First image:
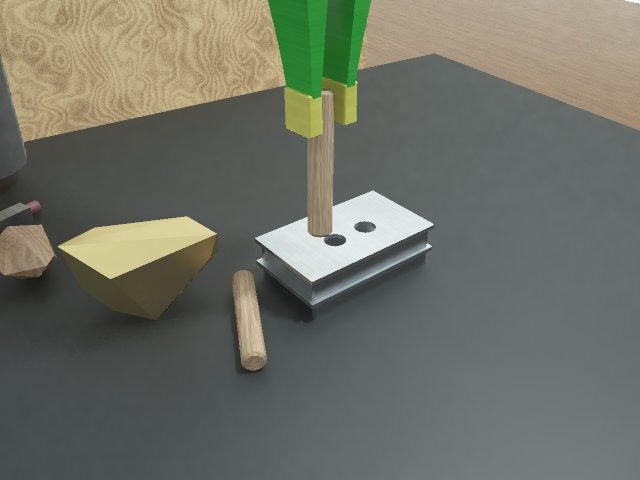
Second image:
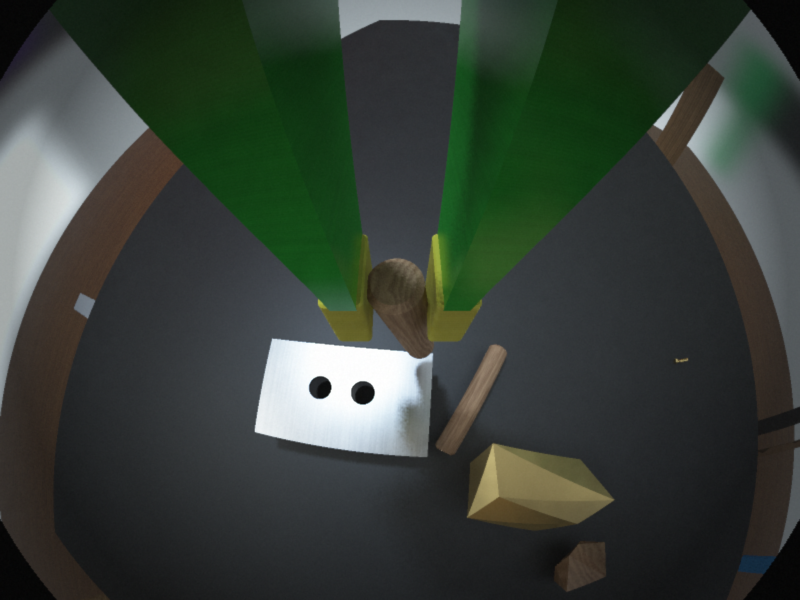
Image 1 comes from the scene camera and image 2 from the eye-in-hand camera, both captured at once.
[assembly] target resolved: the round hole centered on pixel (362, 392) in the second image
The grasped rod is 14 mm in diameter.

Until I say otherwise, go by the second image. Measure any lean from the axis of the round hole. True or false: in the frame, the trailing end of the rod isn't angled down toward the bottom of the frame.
False

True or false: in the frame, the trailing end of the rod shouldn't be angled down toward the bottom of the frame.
True

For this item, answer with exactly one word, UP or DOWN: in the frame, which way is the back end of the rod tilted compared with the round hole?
DOWN

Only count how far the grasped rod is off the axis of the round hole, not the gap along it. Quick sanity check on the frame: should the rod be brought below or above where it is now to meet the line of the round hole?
Below

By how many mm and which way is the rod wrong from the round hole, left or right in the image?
31 mm right

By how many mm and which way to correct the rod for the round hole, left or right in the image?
31 mm left

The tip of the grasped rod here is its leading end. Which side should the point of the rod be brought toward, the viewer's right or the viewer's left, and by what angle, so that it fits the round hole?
The viewer's left, 8°

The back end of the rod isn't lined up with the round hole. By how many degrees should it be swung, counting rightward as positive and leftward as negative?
+8°
